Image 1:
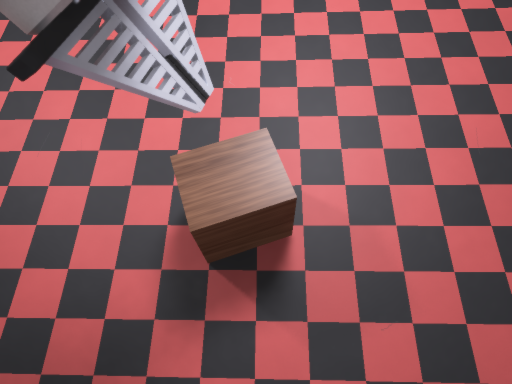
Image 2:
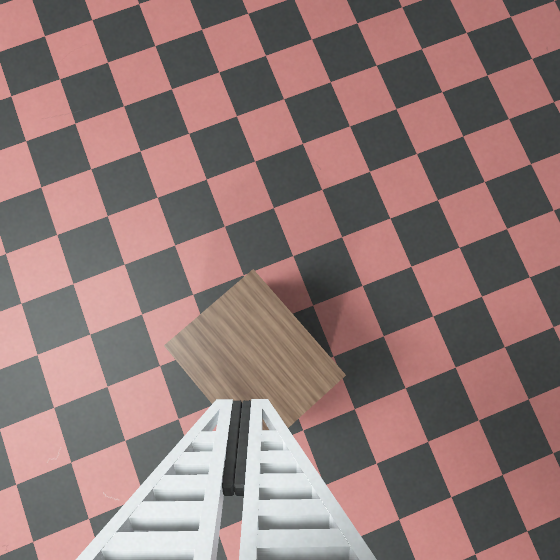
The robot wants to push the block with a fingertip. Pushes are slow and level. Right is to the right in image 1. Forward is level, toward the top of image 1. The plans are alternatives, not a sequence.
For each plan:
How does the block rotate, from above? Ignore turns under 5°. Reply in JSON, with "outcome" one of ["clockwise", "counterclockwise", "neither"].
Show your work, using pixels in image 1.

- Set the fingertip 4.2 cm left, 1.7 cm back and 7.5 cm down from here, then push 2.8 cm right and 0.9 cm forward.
Center of mass: (235, 198)
Path: (155, 206) to (200, 192)
The line of the push goes through the center of mass.
That leaves almost no lever to turn it.
Answer: {"outcome": "neither"}

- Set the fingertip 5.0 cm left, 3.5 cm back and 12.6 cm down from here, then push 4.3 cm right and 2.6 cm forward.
Center of mass: (235, 198)
Path: (161, 257) to (222, 223)
The line of the push goes through the center of mass.
That leaves almost no lever to turn it.
Answer: {"outcome": "neither"}

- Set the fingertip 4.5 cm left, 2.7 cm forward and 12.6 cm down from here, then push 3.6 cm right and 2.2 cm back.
Center of mass: (235, 198)
Path: (176, 182) to (219, 205)
Looking along the push, its line passes 0.1 cm right of the center of mass.
The fingertip meets that side 40° from head-on, so it slides along it, and the force ends up right of the center of mass.
That turns it counterclockwise.
Answer: {"outcome": "counterclockwise"}

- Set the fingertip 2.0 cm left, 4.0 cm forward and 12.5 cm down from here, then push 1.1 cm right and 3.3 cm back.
Center of mass: (235, 198)
Path: (208, 168) to (220, 204)
Looking along the push, its line passes 1.1 cm right of the center of mass.
Pushing on the right turns it counterclockwise.
Answer: {"outcome": "counterclockwise"}

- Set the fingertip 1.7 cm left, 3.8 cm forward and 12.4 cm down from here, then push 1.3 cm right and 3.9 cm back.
Center of mass: (235, 198)
Path: (211, 169) to (225, 213)
Looking along the push, its line passes 0.9 cm right of the center of mass.
Pushing on the right turns it counterclockwise.
Answer: {"outcome": "counterclockwise"}
